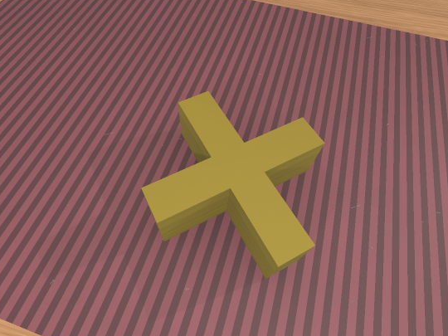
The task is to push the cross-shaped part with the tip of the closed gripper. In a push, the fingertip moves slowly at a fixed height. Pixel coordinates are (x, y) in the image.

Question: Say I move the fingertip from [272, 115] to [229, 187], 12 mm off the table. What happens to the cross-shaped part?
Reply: It slides along with almost no turn.
